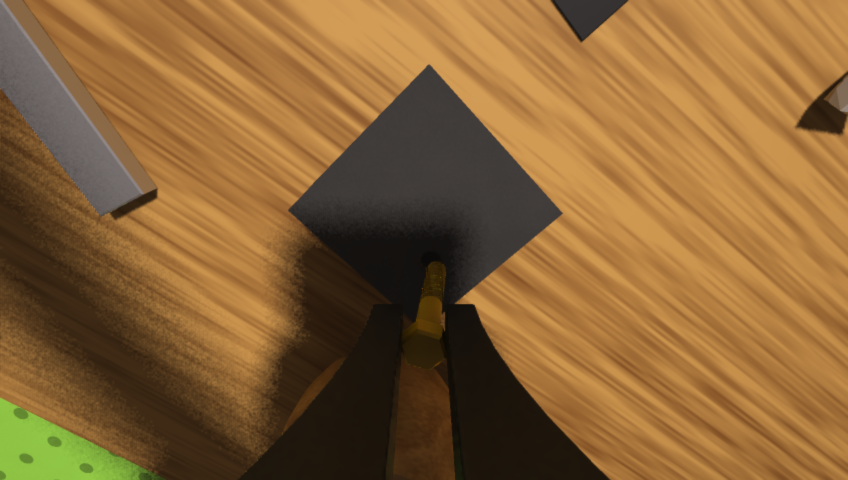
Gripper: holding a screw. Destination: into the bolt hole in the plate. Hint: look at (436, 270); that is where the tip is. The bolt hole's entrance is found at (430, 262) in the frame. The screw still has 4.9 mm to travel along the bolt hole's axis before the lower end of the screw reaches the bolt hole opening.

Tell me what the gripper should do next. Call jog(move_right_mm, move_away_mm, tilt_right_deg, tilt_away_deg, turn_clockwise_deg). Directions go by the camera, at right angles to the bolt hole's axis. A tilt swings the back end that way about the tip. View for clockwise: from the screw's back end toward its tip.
jog(-1.6, -0.3, 5, 0, 0)

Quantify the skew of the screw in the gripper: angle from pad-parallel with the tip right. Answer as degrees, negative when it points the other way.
+5.4

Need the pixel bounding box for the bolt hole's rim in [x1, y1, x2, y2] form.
[420, 253, 441, 271]

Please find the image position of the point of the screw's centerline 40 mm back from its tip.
(423, 347)

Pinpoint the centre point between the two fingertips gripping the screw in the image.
(424, 316)

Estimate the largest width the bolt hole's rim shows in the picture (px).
20 px

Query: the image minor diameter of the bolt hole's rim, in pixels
19 px

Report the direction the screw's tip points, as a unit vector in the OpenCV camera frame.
[0.09, -0.36, 0.93]

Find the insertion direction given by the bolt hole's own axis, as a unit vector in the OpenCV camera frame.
[0.00, -0.36, 0.93]

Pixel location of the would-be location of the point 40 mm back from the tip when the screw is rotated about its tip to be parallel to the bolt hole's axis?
(441, 348)

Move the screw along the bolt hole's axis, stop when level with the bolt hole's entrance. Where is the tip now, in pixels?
(436, 263)
